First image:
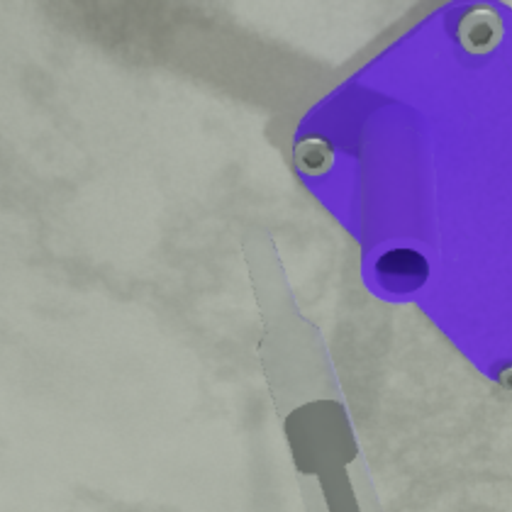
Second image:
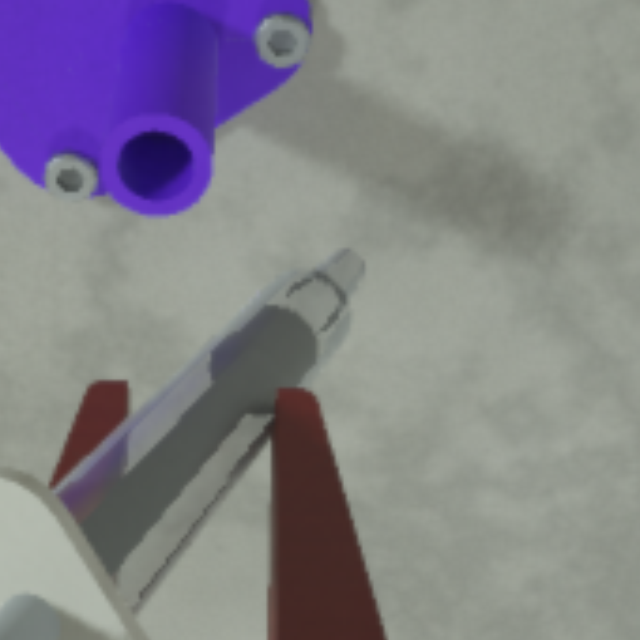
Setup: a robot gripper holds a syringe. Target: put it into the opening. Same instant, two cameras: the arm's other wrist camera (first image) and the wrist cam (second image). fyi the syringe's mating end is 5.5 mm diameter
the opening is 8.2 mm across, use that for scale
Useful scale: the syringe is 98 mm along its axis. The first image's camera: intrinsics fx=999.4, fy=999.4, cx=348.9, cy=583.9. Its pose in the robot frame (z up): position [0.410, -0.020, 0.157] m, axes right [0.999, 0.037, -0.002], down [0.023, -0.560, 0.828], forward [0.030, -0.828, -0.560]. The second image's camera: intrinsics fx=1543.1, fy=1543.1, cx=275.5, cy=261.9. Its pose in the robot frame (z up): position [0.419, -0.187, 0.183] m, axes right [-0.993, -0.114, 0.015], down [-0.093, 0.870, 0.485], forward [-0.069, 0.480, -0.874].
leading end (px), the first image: (255, 236)
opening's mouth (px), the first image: (401, 271)
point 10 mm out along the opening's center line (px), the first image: (403, 317)
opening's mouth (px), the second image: (156, 166)
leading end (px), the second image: (345, 268)
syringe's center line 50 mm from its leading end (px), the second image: (204, 427)
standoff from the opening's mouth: 3.8 mm
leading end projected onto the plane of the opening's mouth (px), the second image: (343, 251)
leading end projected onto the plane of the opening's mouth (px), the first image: (256, 219)
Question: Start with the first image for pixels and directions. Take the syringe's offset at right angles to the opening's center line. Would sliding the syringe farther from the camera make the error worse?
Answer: No
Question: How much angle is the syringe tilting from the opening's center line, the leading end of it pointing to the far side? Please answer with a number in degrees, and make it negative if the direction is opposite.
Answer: -13.2
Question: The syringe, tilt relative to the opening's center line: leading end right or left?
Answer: left
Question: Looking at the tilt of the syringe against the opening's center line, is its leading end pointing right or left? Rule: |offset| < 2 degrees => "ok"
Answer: left
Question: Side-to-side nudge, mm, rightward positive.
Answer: 20.9 mm
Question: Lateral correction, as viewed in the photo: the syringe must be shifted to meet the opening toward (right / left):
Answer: Right
